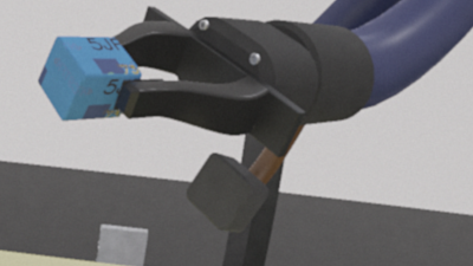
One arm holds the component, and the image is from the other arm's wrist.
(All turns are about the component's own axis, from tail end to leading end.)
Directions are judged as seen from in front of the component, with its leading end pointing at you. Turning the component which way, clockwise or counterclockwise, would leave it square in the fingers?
counterclockwise
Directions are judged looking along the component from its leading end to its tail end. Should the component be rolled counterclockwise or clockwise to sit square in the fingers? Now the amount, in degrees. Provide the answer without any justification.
12 deg counterclockwise
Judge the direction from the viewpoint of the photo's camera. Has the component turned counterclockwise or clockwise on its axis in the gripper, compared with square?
clockwise
